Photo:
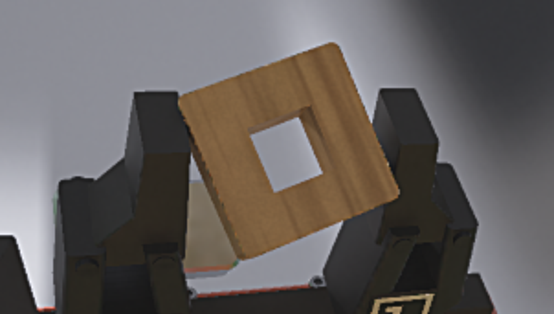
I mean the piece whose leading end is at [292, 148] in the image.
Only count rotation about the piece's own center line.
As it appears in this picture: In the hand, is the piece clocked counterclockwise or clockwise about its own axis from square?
counterclockwise
